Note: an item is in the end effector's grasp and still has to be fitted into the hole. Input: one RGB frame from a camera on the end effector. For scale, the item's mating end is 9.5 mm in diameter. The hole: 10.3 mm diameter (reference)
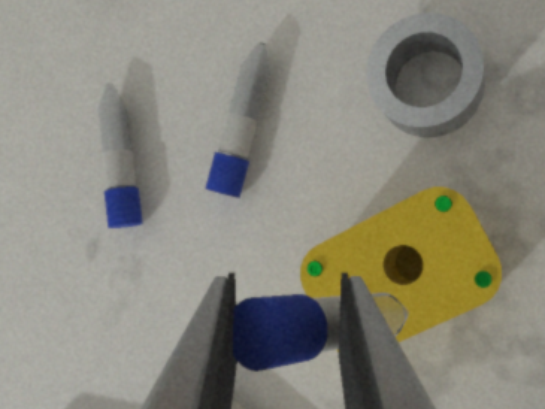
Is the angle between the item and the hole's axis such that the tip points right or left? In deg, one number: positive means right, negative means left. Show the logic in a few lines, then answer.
Tip at (403, 313)
30 mm back along its center line: (322, 324)
If it were straight, that would be at (379, 331)
The difference has a component of 58.8 px left
At about 5.64 px/mm, that's 58.8 / 5.64 = 10.4 mm
Its back end leans asin(10.4 / 30) = 20° that way, so its tip points right
Final answer: 20
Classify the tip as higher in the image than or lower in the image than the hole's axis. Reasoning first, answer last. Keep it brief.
Tip at (403, 313), hole at (403, 264)
Gap along the axis ≈ 25.9 mm
Pushed straight in, it lands at (418, 302)
Its miss has a component of 37.6 px down in the image
Scale that way ≈ 3.95 px/mm
Offset = 37.6 / 3.95 = 9.5 mm
Final answer: Lower
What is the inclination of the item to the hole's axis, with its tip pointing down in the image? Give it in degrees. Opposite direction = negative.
1
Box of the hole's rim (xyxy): [383, 244, 423, 285]
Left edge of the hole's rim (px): (383, 264)
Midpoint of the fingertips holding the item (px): (288, 315)
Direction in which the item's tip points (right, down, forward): [0.62, 0.05, 0.78]
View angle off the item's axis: 29°
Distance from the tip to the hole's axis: 10.2 mm
